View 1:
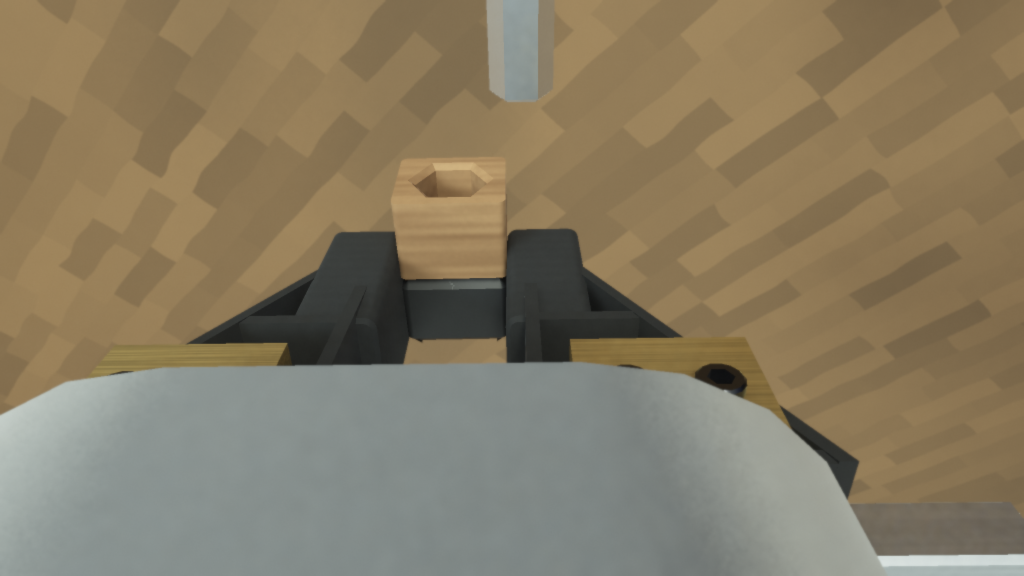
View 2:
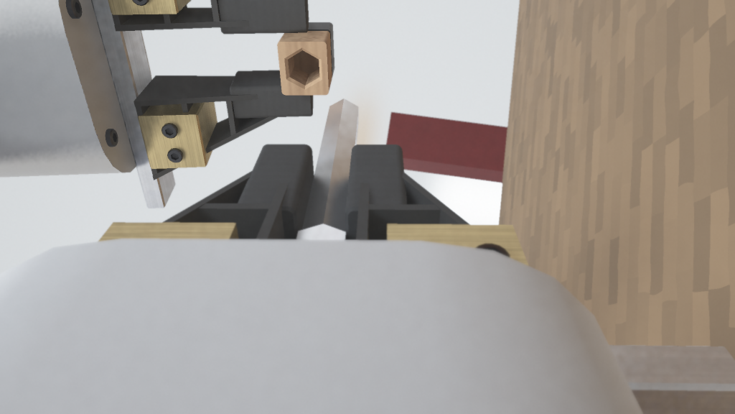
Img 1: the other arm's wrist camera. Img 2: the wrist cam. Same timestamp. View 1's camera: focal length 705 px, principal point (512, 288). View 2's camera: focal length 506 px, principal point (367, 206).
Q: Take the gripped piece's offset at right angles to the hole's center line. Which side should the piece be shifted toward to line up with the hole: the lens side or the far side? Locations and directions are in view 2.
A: the lens side
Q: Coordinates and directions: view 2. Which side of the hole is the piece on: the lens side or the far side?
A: the far side
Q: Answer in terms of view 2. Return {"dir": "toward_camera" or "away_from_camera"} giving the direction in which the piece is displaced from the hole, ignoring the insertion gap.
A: {"dir": "away_from_camera"}
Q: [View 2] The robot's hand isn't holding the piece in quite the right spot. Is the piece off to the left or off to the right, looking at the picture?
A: It's off to the right.
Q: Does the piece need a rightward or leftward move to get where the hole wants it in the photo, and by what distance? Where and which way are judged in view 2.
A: Leftward, 13.6 mm
